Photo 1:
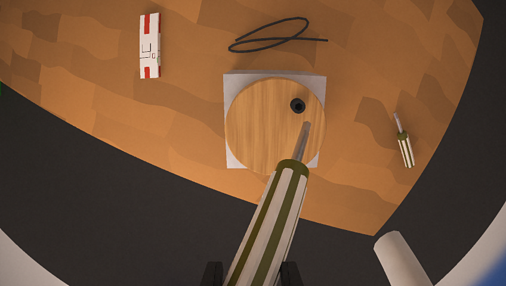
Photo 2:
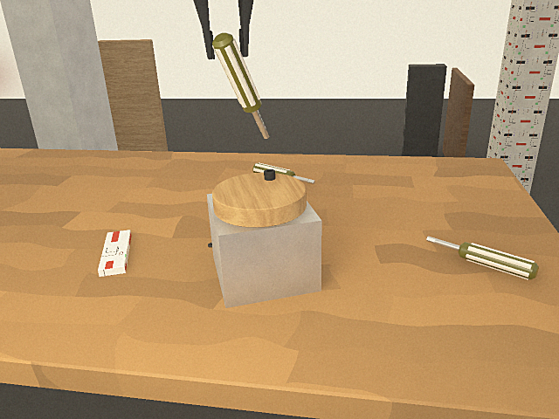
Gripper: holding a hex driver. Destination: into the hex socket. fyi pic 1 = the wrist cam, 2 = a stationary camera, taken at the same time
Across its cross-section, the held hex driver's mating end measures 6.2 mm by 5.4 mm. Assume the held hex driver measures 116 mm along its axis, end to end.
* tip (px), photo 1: (307, 124)
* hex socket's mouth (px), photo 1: (298, 106)
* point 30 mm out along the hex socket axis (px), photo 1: (307, 116)
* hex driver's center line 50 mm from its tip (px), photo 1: (288, 183)
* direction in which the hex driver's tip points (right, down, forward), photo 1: [0.36, -0.65, 0.67]
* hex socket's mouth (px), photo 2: (269, 171)
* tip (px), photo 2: (266, 137)
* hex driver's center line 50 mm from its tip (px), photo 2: (249, 99)
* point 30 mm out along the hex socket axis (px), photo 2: (268, 143)
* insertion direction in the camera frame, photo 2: [0.04, 0.91, 0.42]
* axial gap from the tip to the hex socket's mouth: 37.4 mm
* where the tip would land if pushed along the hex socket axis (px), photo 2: (268, 172)
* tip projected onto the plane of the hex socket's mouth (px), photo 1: (296, 110)
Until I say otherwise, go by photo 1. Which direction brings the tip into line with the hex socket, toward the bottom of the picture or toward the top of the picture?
up
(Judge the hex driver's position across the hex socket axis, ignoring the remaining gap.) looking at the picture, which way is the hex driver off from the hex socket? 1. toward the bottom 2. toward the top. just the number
1
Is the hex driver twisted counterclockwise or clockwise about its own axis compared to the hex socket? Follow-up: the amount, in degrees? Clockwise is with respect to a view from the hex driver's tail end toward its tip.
Hard to tell from this view: probably between 17° clockwise and 15° counterclockwise. A closer look or another angle would help.
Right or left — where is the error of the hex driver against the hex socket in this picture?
Left
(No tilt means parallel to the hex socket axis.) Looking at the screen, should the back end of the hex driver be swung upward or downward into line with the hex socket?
upward
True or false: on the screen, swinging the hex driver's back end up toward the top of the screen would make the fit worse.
False
